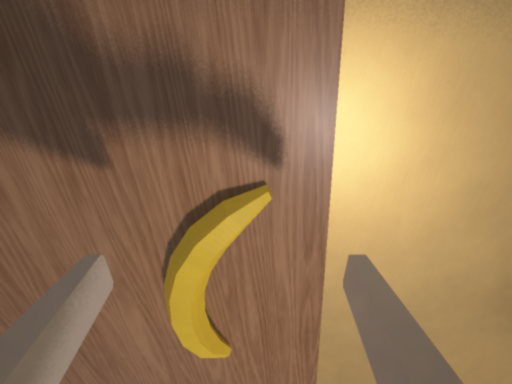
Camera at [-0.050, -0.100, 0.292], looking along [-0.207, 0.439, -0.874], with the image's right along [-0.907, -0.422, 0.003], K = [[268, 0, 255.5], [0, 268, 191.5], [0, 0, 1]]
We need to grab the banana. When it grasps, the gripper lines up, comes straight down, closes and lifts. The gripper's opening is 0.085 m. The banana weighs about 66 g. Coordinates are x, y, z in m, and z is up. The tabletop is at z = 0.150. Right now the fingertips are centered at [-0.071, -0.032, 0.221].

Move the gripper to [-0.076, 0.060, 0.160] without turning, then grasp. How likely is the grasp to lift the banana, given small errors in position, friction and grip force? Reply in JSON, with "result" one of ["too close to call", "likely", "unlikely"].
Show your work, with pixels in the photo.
Open fingertips: [134, 294] and [253, 293]
Their height above the table: 0.010 m
Way in: clear.
The fingers overlap it by 0.014 m from their tips.
Width at the pads: 0.028 m
Once gripped, the pads press on it head-on.
Weight: about 66 g
Center of mass: [199, 288], 0.010 m horizontally from the middle of where it's gripped
The pads can hold that.
Answer: {"result": "likely"}

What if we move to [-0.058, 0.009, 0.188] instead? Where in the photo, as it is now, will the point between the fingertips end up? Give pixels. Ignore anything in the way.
[181, 267]

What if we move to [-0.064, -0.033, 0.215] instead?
[212, 248]

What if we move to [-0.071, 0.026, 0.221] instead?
[179, 353]

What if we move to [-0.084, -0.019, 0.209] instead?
[247, 277]

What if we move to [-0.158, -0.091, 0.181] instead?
[459, 177]

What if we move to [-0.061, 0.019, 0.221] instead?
[162, 339]

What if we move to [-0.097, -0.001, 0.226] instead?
[257, 345]

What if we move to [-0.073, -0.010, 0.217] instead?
[213, 298]
